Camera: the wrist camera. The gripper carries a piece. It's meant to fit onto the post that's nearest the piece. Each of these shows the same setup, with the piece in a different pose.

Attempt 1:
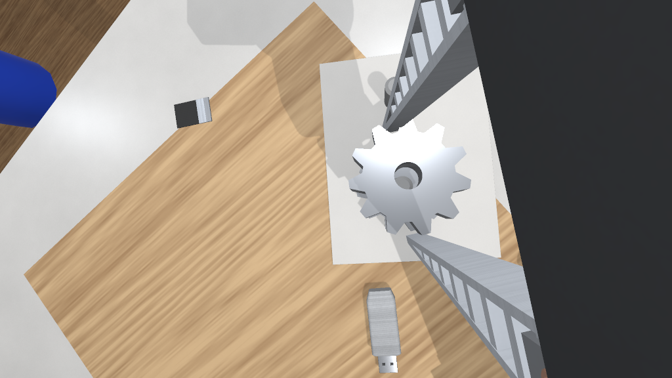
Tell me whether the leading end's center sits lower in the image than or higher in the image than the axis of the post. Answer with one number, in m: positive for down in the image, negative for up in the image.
-0.0024
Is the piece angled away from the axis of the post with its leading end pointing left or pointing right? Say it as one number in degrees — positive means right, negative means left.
0
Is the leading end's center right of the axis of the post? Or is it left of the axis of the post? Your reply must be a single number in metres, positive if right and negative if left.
0.0001
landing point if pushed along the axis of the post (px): (402, 181)
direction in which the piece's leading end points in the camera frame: [0.13, 0.09, 0.99]

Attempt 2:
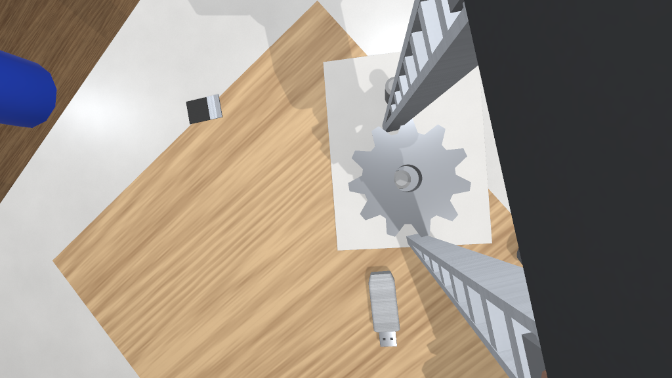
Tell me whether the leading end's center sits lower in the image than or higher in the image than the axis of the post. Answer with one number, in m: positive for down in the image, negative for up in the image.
0.0000
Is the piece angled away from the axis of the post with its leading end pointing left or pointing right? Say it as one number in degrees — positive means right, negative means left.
0
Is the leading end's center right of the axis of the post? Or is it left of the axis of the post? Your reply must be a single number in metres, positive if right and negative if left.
0.0000
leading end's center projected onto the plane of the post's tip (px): (401, 179)
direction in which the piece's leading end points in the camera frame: [0.15, -0.02, 0.99]

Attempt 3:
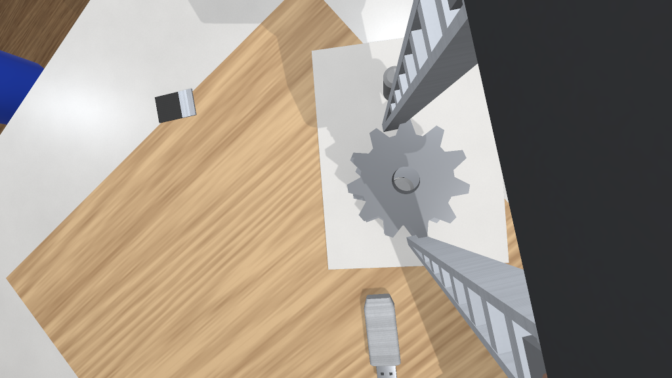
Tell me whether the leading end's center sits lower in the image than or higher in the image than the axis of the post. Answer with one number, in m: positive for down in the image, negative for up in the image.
-0.0055
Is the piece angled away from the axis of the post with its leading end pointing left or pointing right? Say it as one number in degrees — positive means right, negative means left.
5
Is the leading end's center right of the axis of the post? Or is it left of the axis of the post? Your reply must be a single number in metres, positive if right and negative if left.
0.0017
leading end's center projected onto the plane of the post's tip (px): (406, 178)
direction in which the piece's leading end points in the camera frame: [0.24, -0.10, 0.97]

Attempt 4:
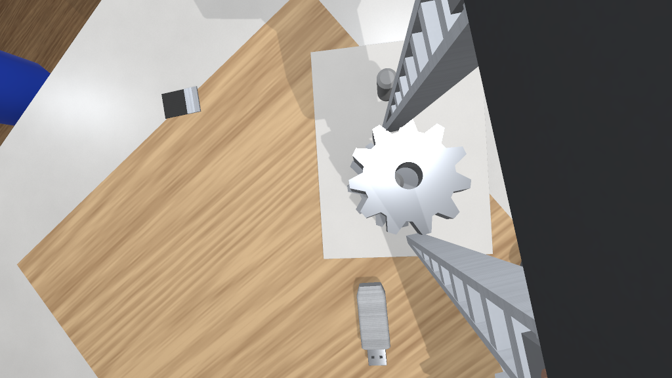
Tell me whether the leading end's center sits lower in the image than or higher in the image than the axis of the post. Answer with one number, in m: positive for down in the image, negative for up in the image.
-0.0014
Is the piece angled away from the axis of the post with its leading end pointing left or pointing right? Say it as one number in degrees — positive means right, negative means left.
-2
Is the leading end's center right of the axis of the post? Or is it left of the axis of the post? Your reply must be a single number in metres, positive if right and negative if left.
0.0056
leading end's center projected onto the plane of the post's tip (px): (403, 180)
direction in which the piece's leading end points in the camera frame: [0.11, 0.11, 0.99]

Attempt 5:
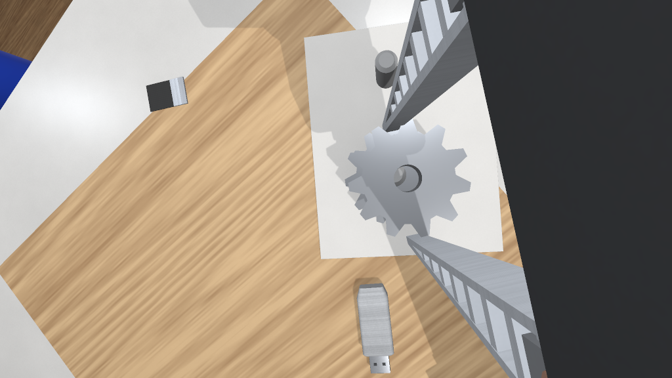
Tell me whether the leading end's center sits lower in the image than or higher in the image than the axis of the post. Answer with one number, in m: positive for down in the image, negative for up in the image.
0.0021
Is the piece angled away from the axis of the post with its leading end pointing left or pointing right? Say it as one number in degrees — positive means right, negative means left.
0
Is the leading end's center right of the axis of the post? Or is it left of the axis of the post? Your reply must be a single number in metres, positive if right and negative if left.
0.0055
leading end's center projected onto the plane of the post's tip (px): (405, 178)
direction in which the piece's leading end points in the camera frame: [0.15, -0.02, 0.99]

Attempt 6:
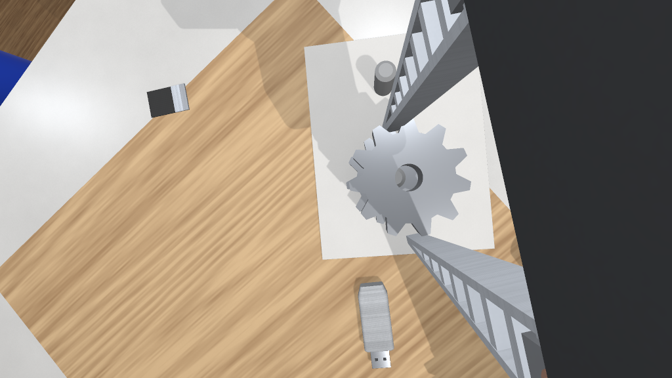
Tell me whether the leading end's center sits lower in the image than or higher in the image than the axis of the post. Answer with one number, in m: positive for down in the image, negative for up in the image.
0.0007
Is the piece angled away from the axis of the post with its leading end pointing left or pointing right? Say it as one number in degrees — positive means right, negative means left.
0
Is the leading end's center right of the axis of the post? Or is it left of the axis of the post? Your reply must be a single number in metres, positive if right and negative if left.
0.0042
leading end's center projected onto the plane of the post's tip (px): (402, 178)
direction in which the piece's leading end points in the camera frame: [0.10, -0.01, 1.00]

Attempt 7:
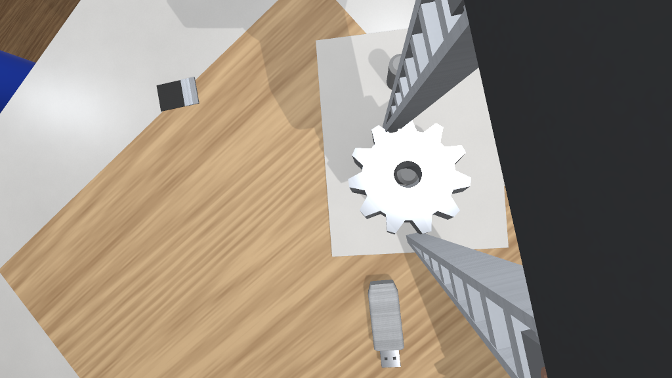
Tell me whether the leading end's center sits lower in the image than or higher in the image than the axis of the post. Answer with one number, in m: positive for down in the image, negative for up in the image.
0.0039
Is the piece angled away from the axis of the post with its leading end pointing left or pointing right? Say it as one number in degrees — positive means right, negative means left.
2
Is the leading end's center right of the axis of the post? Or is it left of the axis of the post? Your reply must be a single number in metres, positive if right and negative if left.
-0.0022
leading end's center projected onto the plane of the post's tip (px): (404, 180)
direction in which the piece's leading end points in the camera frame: [0.15, 0.18, 0.97]

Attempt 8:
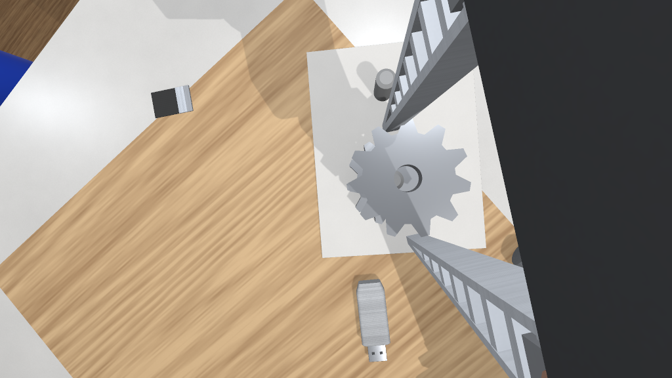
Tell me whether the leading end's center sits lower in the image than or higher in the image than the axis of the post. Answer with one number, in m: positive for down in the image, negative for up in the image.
-0.0006
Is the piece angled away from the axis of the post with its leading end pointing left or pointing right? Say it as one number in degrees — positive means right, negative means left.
4
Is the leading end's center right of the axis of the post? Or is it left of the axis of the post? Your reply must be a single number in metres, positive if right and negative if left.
0.0038
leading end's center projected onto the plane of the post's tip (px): (400, 179)
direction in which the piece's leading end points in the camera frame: [0.15, -0.02, 0.99]
